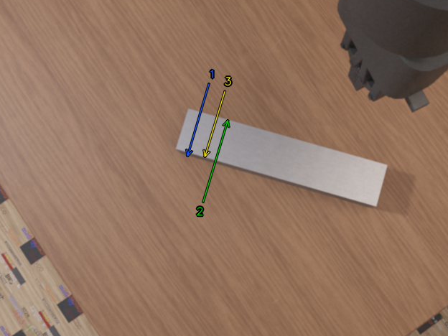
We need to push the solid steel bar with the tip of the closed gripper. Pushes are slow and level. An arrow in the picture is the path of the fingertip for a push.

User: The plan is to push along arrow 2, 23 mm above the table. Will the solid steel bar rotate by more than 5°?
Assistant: Yes.

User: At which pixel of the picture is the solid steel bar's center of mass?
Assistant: (281, 159)

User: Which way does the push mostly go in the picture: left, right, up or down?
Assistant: up
